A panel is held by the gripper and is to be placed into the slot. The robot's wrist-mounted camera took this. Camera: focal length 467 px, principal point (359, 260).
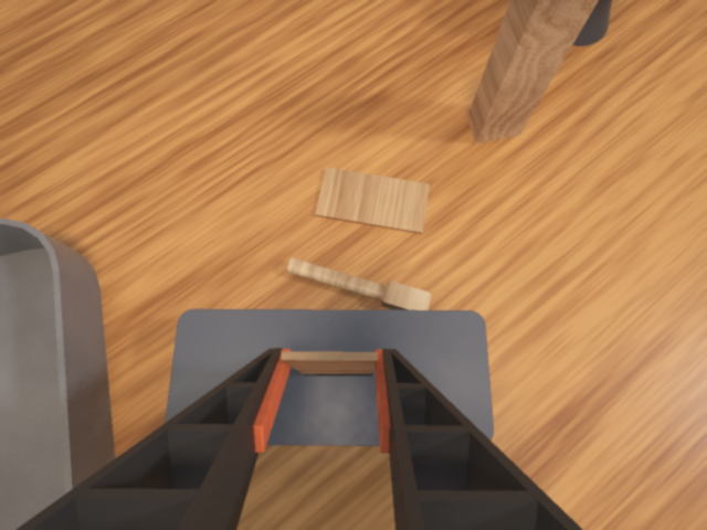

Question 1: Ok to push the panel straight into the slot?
Yes. It's lined up and straight, so push it straight in.
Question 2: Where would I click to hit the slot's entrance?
(338, 371)
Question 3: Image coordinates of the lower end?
(337, 370)
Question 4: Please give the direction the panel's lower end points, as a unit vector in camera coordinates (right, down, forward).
[0.00, 0.30, 0.95]
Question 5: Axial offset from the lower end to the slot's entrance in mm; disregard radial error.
Unclear when looking along the axis: about 0 to 16 mm. A look from the side would settle it.
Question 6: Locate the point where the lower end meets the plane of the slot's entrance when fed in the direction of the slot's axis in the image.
(338, 372)
